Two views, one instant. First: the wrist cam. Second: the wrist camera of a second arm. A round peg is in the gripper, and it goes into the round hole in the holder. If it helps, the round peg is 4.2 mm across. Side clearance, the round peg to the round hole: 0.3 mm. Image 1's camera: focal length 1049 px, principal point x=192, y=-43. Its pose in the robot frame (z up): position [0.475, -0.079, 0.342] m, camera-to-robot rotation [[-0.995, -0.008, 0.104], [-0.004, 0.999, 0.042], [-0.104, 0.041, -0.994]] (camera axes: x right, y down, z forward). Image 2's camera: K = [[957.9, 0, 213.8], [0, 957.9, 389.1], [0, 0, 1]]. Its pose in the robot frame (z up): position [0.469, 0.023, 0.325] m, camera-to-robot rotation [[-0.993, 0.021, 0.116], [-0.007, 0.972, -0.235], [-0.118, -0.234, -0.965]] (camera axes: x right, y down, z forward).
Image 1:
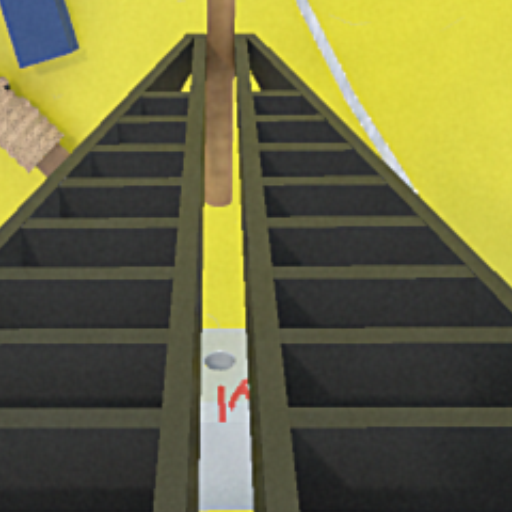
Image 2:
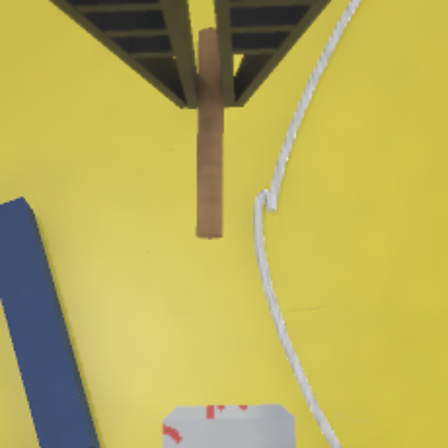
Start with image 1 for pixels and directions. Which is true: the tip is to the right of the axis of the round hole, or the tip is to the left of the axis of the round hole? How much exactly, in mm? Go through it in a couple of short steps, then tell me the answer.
Tip at x=218, y=200, round hole at x=219, y=360
Gap along the axis ≈ 26.8 mm
Pushed straight in, it lands at x=220, y=355
Its miss has a component of 0.8 px right
Scale that way ≈ 6.37 px/mm
Offset = 0.8 / 6.37 = 0.1 mm
Answer: 0.1 mm right
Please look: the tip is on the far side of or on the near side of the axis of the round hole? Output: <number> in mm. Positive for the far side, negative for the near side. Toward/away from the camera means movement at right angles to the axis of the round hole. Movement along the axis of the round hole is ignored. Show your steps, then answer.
Image 1: tip at x=218, y=200, round hole at x=219, y=360
Image 2: tip at x=209, y=236, round hole at x=211, y=406
Let g be the gap along the axis, d the offset away from image 1's camera, and s the offset to the right in image 1
s ≈ 0.1 mm
In image 1 it looks 22.5 mm out along the axis: 0.81 g + 0.58 d = 22.5
In image 2 it looks 26.8 mm out along the axis: 1.0 g - 0.01 d = 26.8
Solving: g = 26.8 mm, d = 1.3 mm
Answer: 1.3
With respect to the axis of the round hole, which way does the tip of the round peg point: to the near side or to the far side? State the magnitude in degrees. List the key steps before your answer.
If it were straight, the round peg would be seen about 62° from end-on
It's seen about 65° from end-on
Its rear end leans 65 - 62 = 3° to the far side, so its tip points to the near side
Answer: 3 degrees to the near side
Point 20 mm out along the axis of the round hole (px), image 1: x=217, y=245
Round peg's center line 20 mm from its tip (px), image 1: x=220, y=74
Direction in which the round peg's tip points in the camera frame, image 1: [-0.01, 0.98, 0.21]
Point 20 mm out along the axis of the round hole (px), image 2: x=209, y=277
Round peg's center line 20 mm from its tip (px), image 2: x=210, y=111
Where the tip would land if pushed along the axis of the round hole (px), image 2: x=212, y=406
